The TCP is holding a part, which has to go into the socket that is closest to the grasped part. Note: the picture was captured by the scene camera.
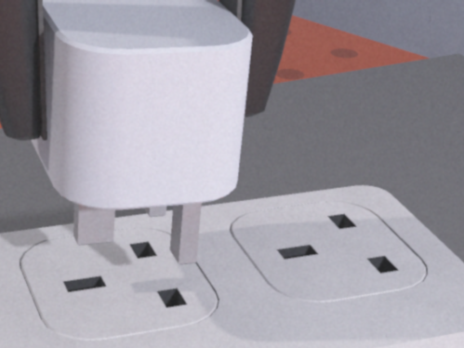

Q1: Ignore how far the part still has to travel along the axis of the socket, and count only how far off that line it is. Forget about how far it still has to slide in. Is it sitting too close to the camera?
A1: Yes

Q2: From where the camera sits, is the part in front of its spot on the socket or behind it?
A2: in front

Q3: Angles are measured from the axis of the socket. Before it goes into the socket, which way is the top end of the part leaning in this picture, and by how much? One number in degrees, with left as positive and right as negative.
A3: -3°

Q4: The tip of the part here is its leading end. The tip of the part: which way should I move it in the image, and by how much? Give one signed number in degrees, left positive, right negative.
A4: -3°

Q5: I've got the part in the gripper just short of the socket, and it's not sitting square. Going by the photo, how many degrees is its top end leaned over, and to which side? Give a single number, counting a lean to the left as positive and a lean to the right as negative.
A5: -3°

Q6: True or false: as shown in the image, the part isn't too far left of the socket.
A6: True

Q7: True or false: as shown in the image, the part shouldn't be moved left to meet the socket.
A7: False

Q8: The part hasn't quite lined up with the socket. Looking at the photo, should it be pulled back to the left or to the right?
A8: It should be pulled back to the left.
